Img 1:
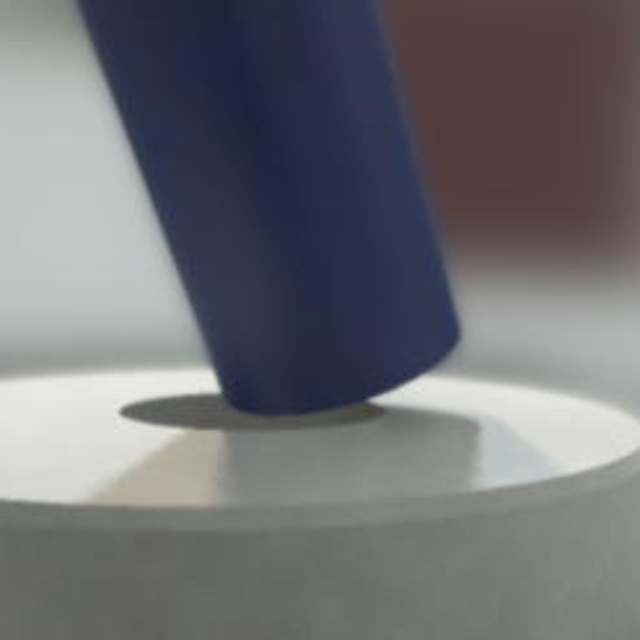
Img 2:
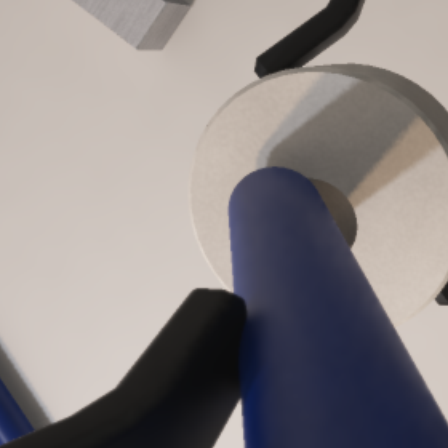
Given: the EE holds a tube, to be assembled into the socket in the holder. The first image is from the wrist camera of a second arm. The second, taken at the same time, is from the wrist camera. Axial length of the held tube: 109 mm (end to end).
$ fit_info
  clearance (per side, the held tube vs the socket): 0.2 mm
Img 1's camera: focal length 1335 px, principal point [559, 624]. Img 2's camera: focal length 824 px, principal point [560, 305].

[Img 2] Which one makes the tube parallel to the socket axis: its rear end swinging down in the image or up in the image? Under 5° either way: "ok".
ok
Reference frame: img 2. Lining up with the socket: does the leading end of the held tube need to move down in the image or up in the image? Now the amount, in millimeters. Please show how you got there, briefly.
Tip at [276, 211], socket at [311, 223]
Gap along the axis ≈ 3.0 mm
Pushed straight in, it lands at [282, 208]
Its miss has a component of 15.3 px up in the image
Scale that way ≈ 5.48 px/mm
Offset = 15.3 / 5.48 = 2.8 mm
Answer: 2.8 mm down
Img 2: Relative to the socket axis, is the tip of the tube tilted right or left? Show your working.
Tip at [276, 211]
50 mm back along its center line: [303, 299]
If it were straight, that would be at [144, 293]
The difference has a component of 147.1 px right
At about 8.28 px/mm, that's 147.1 / 8.28 = 17.8 mm
Its rear end leans asin(17.8 / 50) = 21° that way, so its tip points left
Answer: Left
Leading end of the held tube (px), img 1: [342, 358]
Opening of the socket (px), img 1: [255, 409]
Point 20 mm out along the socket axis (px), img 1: [241, 67]
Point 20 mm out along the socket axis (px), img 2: [277, 249]
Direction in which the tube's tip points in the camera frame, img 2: [-0.37, -0.32, 0.87]
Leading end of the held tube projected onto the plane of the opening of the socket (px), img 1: [343, 405]
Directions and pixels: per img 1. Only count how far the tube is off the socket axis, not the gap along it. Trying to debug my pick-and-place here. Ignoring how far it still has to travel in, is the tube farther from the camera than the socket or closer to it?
Farther
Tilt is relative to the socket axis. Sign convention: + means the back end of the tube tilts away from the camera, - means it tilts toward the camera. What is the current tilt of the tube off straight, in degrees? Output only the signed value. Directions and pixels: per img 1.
-14
